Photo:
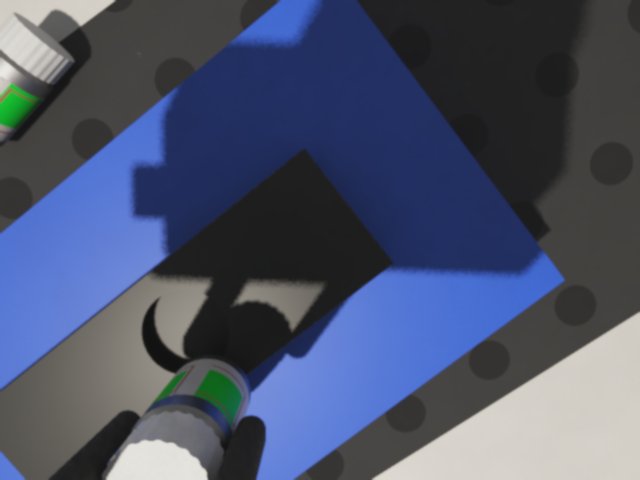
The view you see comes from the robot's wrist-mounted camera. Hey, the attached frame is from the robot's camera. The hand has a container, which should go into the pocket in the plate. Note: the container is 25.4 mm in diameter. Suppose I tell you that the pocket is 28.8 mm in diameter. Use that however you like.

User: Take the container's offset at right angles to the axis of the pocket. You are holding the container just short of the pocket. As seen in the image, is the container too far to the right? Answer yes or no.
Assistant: Yes

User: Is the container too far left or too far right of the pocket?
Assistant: right

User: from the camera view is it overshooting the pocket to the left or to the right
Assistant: to the right

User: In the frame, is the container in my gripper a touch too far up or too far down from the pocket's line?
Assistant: down

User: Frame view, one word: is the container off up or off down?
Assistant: down
